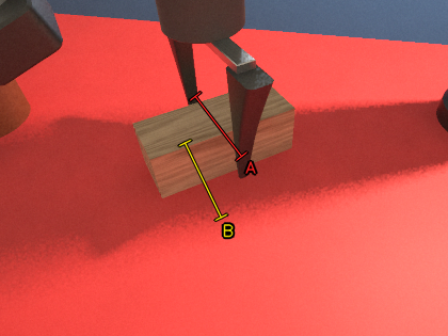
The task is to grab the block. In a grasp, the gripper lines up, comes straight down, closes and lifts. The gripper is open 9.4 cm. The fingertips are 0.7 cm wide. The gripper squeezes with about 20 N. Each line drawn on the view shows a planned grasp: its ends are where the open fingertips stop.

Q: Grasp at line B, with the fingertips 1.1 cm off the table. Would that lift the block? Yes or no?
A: No
